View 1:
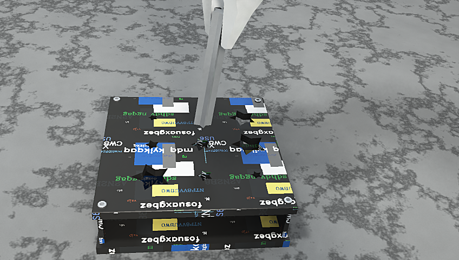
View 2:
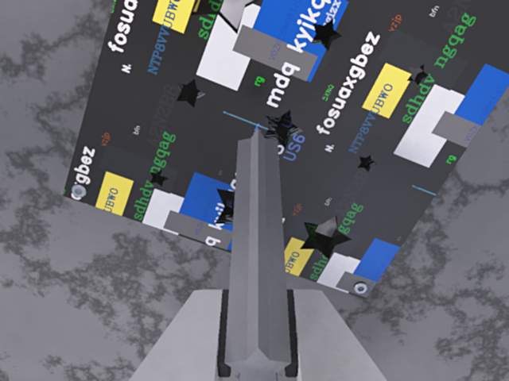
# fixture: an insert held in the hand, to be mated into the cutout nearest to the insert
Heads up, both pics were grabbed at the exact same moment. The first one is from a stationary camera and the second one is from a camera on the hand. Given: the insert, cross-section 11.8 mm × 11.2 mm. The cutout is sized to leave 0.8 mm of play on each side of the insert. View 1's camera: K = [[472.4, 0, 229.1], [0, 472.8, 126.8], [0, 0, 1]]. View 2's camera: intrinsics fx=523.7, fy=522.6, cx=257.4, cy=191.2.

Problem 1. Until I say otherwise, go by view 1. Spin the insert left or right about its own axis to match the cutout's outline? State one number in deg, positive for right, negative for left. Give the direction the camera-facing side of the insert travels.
-22

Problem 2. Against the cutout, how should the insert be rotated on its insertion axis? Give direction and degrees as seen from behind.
Clockwise 22°

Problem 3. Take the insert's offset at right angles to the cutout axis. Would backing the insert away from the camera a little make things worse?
No

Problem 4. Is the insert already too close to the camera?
Yes

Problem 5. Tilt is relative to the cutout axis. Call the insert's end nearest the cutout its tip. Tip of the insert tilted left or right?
Left

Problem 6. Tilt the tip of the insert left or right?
Right

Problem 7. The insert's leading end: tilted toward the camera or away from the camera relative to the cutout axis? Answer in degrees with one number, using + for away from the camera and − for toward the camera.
-4

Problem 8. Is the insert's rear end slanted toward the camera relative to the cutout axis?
No
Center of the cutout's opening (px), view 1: (201, 144)
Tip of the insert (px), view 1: (202, 123)
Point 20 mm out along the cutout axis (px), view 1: (202, 121)
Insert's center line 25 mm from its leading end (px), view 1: (207, 90)
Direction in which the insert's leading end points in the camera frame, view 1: [-0.18, 0.84, 0.52]
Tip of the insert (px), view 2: (257, 146)
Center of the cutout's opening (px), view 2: (281, 129)
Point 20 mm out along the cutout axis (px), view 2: (282, 153)
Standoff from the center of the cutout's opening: 25 mm
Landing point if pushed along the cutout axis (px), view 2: (258, 116)
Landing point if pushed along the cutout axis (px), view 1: (200, 152)
